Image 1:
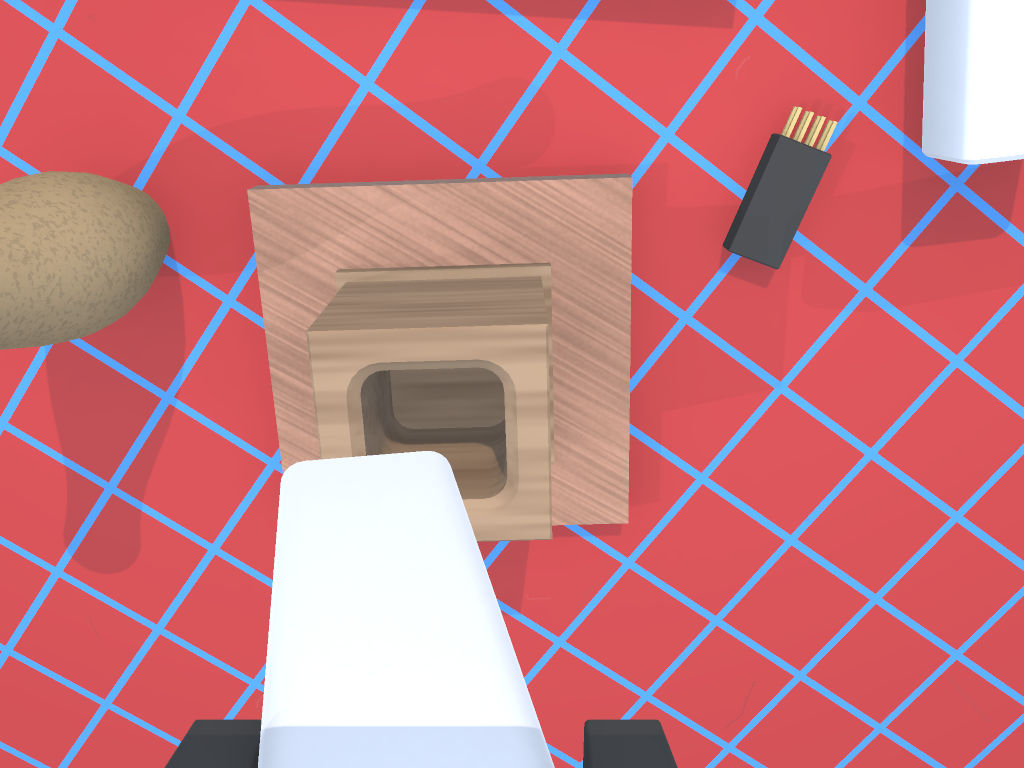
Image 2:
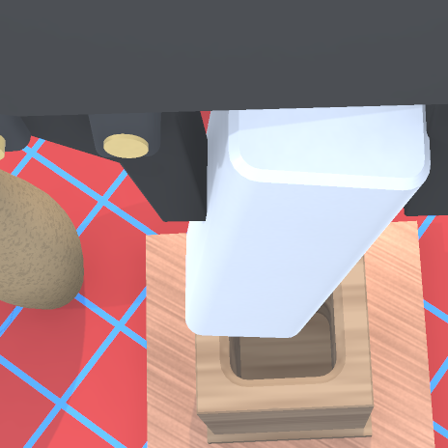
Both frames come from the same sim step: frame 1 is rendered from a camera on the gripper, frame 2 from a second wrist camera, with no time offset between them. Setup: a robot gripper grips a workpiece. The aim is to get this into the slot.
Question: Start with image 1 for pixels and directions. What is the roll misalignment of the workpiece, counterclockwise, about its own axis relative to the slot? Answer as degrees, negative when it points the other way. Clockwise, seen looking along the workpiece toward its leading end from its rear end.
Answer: -1.8
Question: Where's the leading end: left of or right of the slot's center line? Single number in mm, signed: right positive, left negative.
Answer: -5.9
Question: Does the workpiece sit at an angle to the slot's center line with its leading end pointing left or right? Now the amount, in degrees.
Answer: left, 11.5°
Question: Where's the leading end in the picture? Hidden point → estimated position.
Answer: [370, 528]
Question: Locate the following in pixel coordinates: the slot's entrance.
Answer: [434, 440]
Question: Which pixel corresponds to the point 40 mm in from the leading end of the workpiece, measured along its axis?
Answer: [395, 732]
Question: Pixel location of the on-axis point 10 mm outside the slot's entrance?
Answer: [428, 465]
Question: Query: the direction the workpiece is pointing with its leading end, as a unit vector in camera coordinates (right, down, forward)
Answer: [-0.20, -0.32, 0.92]
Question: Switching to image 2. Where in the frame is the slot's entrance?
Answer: [281, 324]
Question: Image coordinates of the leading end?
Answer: [244, 280]
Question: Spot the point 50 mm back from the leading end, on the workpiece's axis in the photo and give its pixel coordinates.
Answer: [292, 172]
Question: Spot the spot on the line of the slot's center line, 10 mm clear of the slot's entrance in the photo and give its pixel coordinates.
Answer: [279, 312]
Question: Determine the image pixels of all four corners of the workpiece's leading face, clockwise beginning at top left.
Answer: [191, 227], [295, 233], [296, 334], [190, 331]
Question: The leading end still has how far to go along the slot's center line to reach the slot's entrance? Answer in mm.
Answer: 31.5 mm
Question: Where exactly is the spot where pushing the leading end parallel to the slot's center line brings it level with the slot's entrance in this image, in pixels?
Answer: [254, 322]
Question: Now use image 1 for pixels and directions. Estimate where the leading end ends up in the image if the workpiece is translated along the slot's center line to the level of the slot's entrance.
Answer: [398, 438]
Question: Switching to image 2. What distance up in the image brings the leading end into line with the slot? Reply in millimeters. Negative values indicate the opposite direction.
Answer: -0.4
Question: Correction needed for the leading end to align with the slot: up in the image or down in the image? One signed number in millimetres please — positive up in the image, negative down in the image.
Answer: -0.4
